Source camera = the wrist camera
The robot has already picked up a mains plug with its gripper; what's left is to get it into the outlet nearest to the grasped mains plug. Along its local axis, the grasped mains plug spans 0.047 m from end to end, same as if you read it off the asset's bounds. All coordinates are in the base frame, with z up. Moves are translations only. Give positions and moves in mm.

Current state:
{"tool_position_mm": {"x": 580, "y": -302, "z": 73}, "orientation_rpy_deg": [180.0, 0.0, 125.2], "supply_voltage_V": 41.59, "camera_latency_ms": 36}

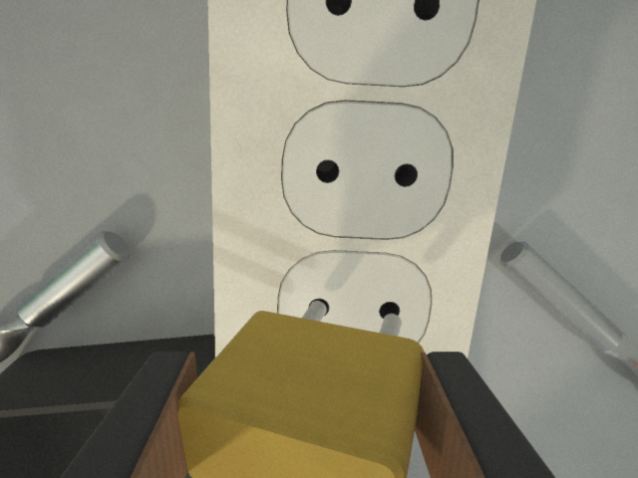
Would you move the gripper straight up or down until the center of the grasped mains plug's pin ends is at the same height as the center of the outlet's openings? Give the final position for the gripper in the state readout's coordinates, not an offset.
{"x": 580, "y": -302, "z": 66}
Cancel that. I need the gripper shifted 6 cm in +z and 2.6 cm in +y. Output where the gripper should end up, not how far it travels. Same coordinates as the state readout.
{"x": 580, "y": -276, "z": 133}
